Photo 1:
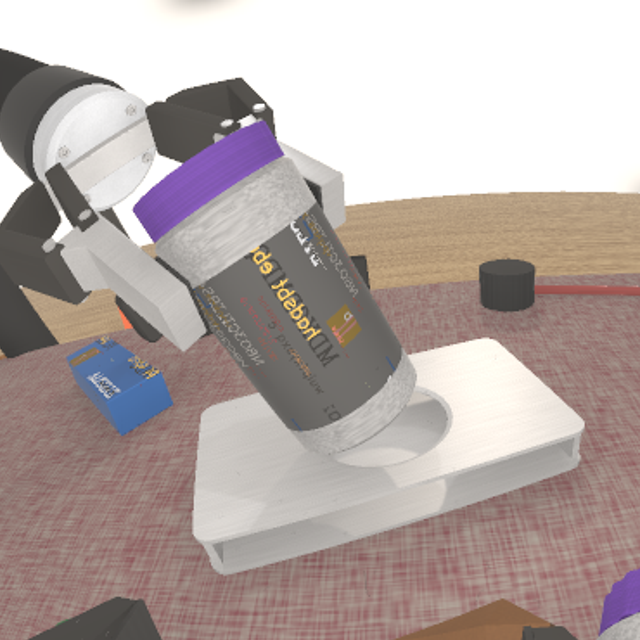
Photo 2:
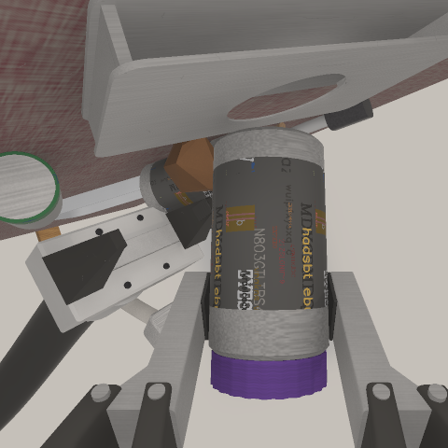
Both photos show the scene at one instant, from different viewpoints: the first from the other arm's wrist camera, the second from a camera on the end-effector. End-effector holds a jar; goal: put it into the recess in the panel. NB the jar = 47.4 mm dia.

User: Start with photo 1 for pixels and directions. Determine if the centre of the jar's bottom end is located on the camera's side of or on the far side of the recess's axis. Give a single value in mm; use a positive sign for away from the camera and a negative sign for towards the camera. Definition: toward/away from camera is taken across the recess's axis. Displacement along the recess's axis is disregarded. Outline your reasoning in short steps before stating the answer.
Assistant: Photo 1: leading end at (358, 406), recess at (380, 421)
Photo 2: leading end at (268, 146), recess at (286, 102)
Let g be the gap along the axis, d the offset away from photo 1's camera, and s the offset to the right in photo 1
s ≈ -7.0 mm
In photo 1 it looks 6.1 mm out along the axis: 0.82 g + 0.57 d + 0.01 s = 6.1
In photo 2 it looks 15.4 mm out along the axis: 0.98 g - 0.15 d + 0.15 s = 15.4
Solving: g = 15.1 mm, d = -10.9 mm
=> -10.9
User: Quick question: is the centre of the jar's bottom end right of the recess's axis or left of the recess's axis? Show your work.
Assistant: Leading end at (358, 406), recess at (380, 421)
Gap along the axis ≈ 15.1 mm
Pushed straight in, it lands at (365, 441)
Its miss has a component of 18.6 px left
Scale that way ≈ 2.66 px/mm
Offset = 18.6 / 2.66 = 7.0 mm
=> Left
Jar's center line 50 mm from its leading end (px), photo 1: (277, 289)
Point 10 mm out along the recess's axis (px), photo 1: (376, 399)
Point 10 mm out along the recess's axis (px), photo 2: (293, 125)
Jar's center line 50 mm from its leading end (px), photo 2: (268, 262)
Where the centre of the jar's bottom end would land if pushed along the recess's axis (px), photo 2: (258, 113)
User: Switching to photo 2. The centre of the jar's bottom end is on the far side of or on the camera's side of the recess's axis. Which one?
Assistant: Far side
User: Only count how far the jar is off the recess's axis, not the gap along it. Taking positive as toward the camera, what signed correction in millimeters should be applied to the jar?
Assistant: +3.6 mm
